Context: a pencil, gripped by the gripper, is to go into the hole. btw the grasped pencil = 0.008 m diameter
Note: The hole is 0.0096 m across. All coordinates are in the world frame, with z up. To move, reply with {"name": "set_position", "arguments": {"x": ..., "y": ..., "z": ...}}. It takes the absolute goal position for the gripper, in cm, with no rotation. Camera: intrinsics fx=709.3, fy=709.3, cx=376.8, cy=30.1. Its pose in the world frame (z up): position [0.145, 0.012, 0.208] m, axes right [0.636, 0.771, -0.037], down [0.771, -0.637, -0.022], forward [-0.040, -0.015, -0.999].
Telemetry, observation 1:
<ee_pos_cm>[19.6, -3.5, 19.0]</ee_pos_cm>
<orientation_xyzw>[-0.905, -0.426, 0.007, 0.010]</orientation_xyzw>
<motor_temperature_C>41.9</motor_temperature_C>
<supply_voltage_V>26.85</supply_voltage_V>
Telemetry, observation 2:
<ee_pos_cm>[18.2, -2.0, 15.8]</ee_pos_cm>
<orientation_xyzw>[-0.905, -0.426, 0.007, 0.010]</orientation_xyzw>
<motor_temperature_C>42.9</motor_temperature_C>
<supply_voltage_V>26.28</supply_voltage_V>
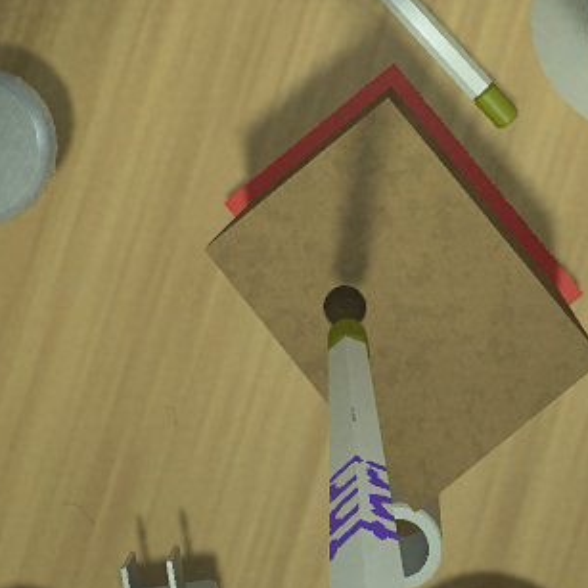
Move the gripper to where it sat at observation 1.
{"name": "set_position", "arguments": {"x": 19.6, "y": -3.5, "z": 19.0}}
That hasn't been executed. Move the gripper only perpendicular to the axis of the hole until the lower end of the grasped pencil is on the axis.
{"name": "set_position", "arguments": {"x": 18.1, "y": -2.2, "z": 15.8}}
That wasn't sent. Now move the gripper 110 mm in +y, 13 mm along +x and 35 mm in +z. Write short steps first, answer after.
Now at [18.2, -2.0, 15.8]
Move by [1.3, 11.0, 3.5]
x: 18.2 + 1.3 = 19.5
y: -2.0 + 11.0 = 9.0
z: 15.8 + 3.5 = 19.3
Answer: {"name": "set_position", "arguments": {"x": 19.5, "y": 9.0, "z": 19.3}}
